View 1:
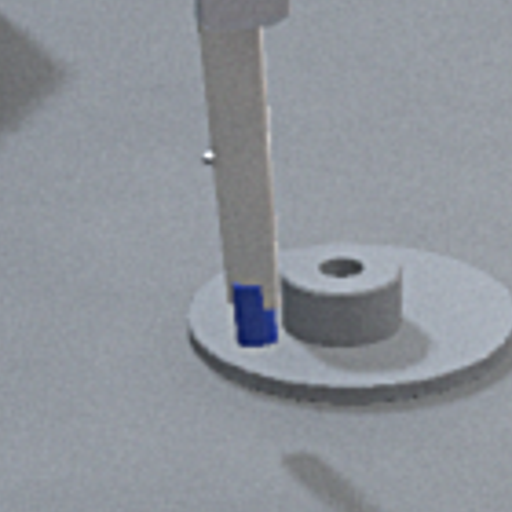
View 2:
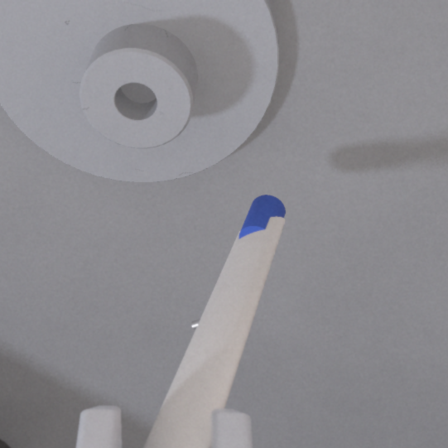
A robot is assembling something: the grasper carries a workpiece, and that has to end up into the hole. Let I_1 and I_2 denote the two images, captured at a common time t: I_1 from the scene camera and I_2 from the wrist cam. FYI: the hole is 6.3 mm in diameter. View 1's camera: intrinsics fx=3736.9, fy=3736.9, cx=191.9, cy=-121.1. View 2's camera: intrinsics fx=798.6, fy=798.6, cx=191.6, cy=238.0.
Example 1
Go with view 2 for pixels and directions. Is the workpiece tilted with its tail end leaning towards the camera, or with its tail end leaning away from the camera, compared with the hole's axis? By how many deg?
Away, 2°
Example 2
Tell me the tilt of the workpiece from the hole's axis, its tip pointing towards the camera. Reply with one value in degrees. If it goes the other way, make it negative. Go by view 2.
2
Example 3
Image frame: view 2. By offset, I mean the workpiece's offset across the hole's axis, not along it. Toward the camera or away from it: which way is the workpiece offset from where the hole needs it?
Away
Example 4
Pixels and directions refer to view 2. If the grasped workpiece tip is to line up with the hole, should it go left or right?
Left
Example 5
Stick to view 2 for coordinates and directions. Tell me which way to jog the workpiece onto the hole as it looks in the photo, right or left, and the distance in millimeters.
Left, 22.1 millimeters
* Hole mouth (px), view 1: (341, 267)
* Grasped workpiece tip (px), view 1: (257, 342)
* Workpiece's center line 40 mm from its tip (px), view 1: (231, 41)
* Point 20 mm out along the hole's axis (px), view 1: (339, 132)
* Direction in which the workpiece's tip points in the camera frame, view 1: [0.09, 0.99, 0.12]
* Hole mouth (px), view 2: (135, 102)
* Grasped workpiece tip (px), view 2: (268, 208)
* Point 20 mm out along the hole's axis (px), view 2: (112, 183)
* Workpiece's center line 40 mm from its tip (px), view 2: (192, 406)
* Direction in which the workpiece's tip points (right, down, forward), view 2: [0.30, -0.63, 0.72]
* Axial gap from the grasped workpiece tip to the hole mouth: 0.7 mm
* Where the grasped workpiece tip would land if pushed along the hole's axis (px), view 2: (268, 205)
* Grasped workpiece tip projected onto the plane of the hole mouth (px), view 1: (257, 347)
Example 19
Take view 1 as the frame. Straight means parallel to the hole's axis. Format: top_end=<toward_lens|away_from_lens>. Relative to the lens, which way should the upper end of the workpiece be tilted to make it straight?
top_end=toward_lens
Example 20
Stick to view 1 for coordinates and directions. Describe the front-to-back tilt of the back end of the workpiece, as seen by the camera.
Leaning away from the camera
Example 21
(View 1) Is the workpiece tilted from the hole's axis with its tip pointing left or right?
Right
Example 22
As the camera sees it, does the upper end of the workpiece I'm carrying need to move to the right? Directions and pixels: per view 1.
Yes
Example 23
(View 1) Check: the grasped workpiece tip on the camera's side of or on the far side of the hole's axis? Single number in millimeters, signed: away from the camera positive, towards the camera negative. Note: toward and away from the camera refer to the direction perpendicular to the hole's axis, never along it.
-24.4
